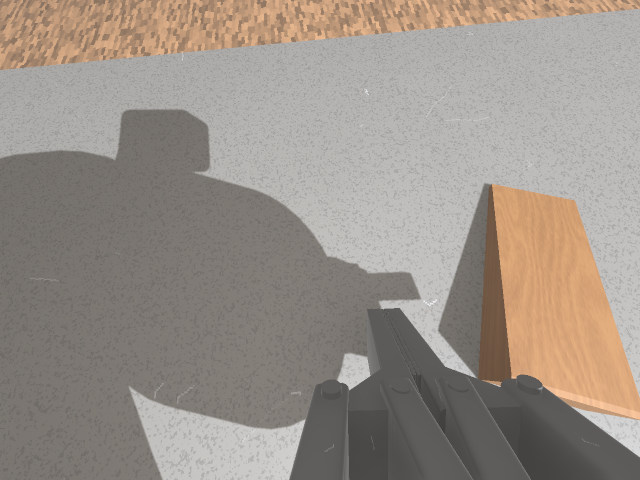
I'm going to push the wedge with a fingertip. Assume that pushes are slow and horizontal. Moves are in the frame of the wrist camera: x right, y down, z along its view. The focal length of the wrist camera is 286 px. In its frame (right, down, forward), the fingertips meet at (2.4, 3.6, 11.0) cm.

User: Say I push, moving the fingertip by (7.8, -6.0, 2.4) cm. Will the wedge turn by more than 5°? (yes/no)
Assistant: yes

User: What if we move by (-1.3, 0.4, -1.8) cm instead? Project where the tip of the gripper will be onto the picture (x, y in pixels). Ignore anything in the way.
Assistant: (357, 365)

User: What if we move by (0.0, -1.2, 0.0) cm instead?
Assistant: (383, 302)

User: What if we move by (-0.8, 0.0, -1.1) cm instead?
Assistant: (367, 343)

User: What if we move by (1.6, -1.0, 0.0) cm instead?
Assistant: (425, 307)
